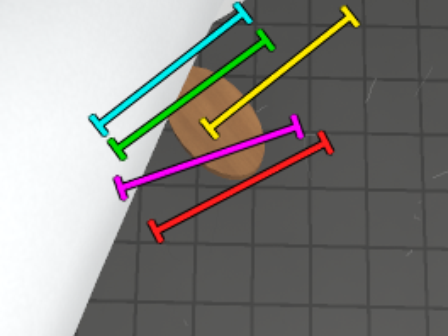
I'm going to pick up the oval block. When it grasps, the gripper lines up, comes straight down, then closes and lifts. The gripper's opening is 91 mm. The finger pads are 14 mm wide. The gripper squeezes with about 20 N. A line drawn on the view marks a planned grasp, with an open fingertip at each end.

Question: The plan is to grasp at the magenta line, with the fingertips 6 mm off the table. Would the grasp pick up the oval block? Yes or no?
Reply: Yes
